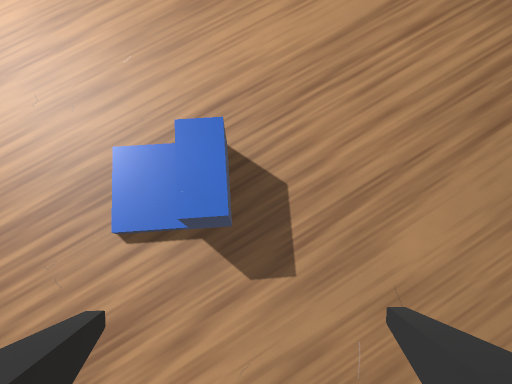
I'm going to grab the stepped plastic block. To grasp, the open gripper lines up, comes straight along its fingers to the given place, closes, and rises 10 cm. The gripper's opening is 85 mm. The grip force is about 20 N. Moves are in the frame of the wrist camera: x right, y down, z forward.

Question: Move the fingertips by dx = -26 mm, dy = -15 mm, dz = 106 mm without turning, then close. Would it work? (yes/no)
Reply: no
